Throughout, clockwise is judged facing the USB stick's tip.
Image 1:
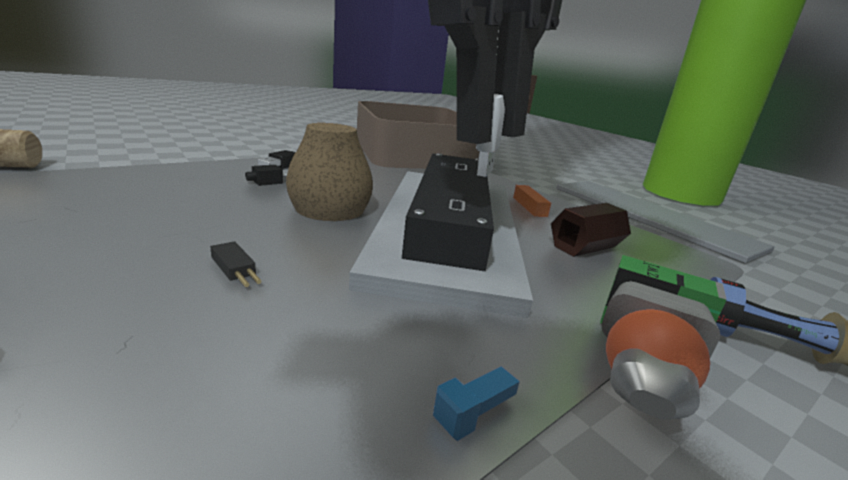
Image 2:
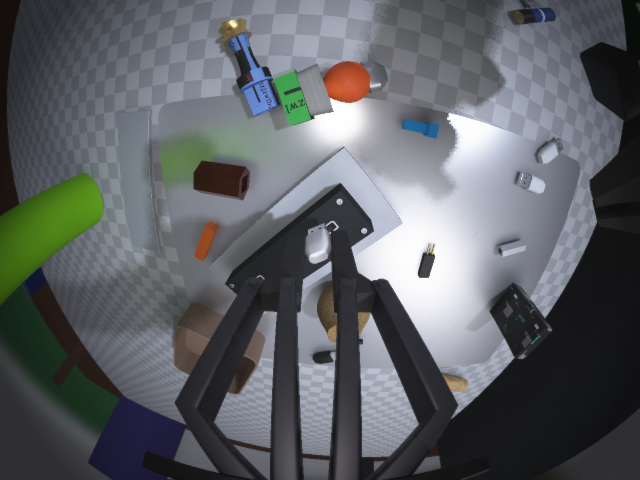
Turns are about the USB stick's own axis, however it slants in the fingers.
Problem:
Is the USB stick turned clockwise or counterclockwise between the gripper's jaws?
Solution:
clockwise

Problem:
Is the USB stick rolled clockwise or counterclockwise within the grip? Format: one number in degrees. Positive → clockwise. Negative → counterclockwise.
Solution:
25
